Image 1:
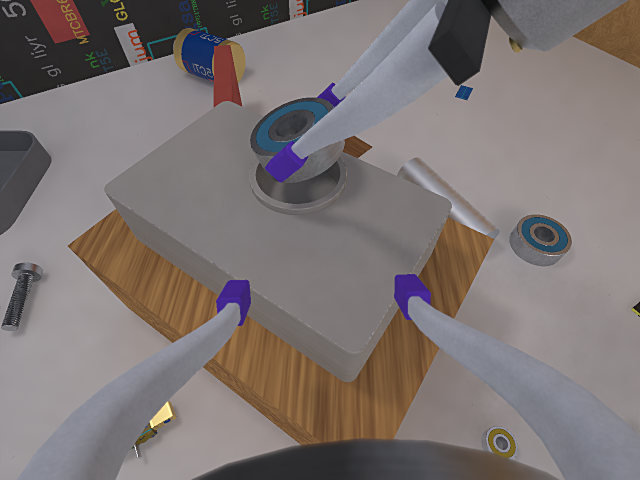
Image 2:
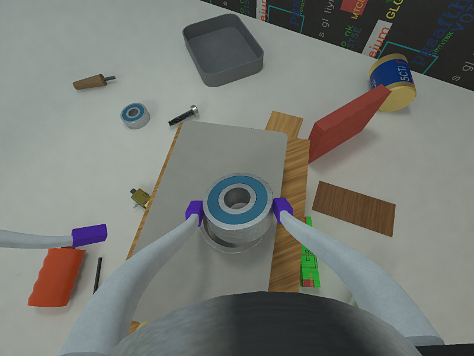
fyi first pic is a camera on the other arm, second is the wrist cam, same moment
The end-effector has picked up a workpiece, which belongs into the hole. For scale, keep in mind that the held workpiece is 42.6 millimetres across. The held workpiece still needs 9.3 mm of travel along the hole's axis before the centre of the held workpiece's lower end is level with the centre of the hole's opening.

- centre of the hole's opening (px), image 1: (298,171)
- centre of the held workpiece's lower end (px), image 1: (303,151)
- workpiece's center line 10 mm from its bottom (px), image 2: (238,203)
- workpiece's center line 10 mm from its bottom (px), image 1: (296,135)
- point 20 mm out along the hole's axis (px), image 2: (230,206)
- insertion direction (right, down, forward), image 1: [0.00, 0.58, 0.81]
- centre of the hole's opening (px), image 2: (233,215)
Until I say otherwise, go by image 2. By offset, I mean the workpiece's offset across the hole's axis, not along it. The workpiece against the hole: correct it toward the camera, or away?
away
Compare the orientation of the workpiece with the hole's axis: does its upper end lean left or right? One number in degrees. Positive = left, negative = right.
1
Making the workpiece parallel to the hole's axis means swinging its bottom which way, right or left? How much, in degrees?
left, 1°
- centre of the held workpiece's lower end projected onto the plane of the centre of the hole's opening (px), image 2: (241,216)
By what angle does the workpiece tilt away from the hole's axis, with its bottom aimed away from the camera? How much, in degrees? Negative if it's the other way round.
-18
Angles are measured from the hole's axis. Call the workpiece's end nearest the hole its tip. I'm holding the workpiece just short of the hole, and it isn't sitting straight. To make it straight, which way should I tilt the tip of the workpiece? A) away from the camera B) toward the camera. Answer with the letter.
A
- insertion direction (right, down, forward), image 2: [0.06, 0.42, 0.90]
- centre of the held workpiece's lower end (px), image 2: (240,212)
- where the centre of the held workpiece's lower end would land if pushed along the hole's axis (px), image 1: (304,165)
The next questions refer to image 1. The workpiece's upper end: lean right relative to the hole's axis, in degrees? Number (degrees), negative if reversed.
-18
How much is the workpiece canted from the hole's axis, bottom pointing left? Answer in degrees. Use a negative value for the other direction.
-18
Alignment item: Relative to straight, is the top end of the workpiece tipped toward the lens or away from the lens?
The top end is tipped 4° away from the lens.
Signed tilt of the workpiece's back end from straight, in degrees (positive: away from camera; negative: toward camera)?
+4°
